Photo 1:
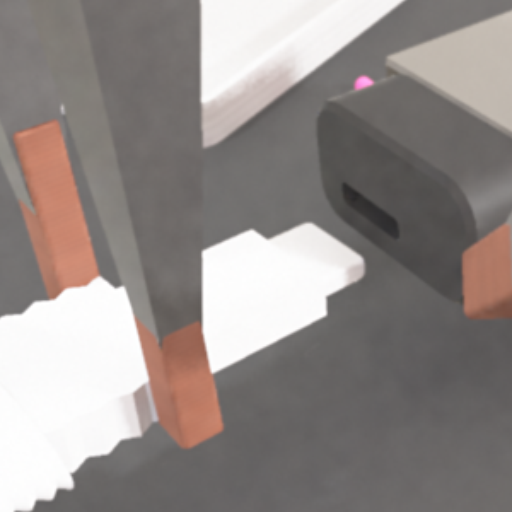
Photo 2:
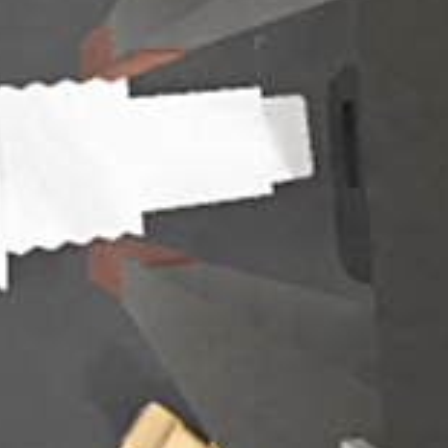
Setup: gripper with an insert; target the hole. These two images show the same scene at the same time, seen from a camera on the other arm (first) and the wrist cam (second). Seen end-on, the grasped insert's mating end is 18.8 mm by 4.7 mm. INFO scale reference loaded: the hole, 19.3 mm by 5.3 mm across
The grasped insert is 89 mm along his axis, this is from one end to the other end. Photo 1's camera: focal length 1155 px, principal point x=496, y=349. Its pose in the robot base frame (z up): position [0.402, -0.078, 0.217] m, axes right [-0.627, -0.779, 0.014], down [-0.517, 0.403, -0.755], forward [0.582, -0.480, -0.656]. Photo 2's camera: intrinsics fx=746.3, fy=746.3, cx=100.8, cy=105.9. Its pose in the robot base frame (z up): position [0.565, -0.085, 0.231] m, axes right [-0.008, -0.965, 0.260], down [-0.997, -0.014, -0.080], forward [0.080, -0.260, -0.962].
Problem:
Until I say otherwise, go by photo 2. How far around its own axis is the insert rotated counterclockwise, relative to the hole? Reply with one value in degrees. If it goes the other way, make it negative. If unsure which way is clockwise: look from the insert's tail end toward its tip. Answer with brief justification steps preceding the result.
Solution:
Across its tip, its midline runs from x=298, y=97 to x=307, y=174
Matched to the hole, that would run from x=298, y=97 to x=307, y=174
So it's rolled about 0°
Answer: 0
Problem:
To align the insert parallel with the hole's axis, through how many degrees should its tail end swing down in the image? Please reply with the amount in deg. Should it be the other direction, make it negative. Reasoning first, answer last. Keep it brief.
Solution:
Tip at x=302, y=135
50 mm back along its center line: x=97, y=158
If it were straight, that would be at x=94, y=143
The difference has a component of 15.1 px down in the image
At about 4.71 px/mm, that's 15.1 / 4.71 = 3.2 mm
Its tail end leans asin(3.2 / 50) = 4° that way, so its tip points up in the image
Answer: -4
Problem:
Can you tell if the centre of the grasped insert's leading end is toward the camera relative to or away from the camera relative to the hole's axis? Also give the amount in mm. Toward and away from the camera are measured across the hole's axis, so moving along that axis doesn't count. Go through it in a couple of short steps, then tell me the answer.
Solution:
Photo 2: tip at x=302, y=135, hole at x=349, y=144
Photo 1: tip at x=336, y=248, hole at x=370, y=211
Let g be the gap along the axis, d the offset away from photo 2's camera, and s the offset downward in photo 2
s ≈ -2.4 mm
In photo 2 it looks 10.2 mm out along the axis: 0.83 g + 0.55 d = 10.2
In photo 1 it looks 4.2 mm across the axis (down is positive): 0.77 d + 0.64 s = 4.2
Solving: g = 7.4 mm, d = 7.4 mm
Answer: Away, 7.4 mm
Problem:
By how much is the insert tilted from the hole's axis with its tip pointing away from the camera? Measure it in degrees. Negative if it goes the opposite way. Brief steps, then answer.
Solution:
If it were straight, the insert would be seen about 60° from end-on
It's seen about 57° from end-on
Its tail end leans 60 - 57 = 3° toward the camera, so its tip points away from the camera
Answer: 3
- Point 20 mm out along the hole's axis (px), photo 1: x=287, y=248
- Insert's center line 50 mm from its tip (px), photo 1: x=119, y=352
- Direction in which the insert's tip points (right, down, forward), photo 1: [0.71, -0.42, 0.56]
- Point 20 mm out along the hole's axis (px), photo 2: x=269, y=147
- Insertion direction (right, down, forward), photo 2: [0.96, -0.03, 0.26]
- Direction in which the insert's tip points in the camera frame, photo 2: [0.95, -0.09, 0.31]
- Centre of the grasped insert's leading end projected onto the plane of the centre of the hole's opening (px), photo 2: x=330, y=134
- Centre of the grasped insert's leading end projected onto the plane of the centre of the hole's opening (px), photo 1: x=365, y=235
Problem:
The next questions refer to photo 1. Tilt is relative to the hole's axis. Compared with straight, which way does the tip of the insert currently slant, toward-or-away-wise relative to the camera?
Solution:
Away from the camera
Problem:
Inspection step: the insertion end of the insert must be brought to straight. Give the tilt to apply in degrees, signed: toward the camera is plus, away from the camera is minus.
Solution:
4°
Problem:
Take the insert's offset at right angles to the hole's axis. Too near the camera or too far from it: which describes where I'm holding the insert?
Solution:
Too far from it.
